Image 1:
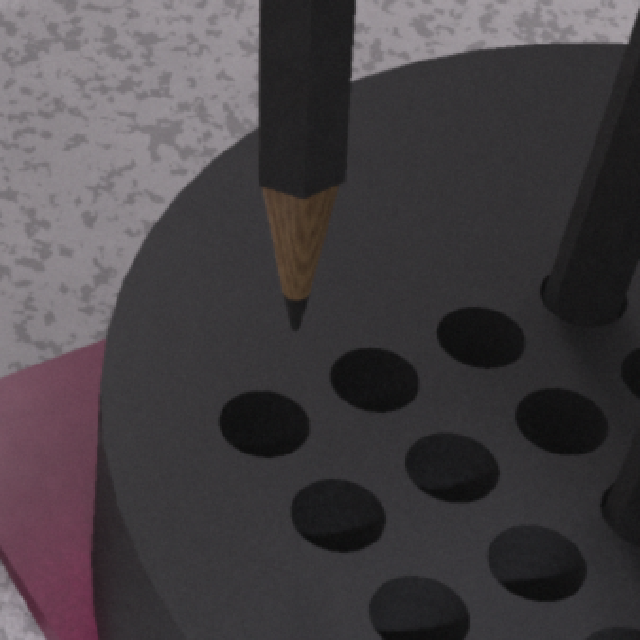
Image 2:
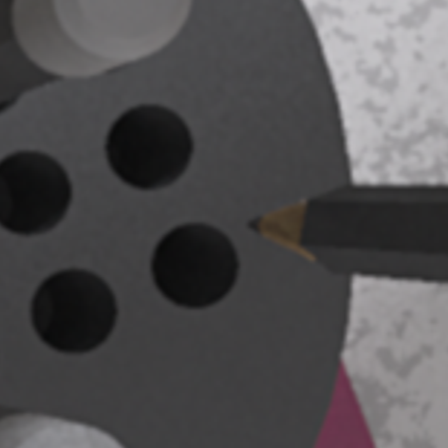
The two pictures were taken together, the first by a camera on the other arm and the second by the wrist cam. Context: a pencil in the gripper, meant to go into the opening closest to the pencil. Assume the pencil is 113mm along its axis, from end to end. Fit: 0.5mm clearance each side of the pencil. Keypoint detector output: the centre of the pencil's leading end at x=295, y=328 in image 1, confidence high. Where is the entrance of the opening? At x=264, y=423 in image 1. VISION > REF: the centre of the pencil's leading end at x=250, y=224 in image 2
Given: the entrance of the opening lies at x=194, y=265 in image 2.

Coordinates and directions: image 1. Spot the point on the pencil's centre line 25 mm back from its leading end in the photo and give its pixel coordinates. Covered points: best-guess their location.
x=304, y=69
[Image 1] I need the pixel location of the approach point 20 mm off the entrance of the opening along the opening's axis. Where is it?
x=292, y=259
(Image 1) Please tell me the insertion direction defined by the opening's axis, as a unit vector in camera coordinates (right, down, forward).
[0.02, 0.61, 0.79]
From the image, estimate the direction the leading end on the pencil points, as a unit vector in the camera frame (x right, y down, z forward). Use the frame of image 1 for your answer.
[0.12, 0.64, 0.76]
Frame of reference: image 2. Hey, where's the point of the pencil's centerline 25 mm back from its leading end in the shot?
x=397, y=231
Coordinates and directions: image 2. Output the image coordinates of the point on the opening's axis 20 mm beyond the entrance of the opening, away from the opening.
x=270, y=263
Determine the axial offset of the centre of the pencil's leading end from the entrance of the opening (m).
0.0155 m
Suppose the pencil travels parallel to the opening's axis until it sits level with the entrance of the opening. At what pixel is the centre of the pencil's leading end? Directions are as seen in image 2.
x=193, y=229
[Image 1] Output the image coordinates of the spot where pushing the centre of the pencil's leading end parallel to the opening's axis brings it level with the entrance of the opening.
x=273, y=451
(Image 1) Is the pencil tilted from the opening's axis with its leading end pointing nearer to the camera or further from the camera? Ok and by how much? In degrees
Nearer, 1 degree
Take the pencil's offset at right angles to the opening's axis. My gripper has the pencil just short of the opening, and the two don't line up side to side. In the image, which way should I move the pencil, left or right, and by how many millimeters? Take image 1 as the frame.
Left, 1.2 mm
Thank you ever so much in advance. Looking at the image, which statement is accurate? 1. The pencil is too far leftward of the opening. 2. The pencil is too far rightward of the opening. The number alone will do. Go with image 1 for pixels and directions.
2
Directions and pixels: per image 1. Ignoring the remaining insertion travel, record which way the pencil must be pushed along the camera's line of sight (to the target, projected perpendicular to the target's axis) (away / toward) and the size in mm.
Away, 3.2 mm
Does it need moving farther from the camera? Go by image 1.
Yes.
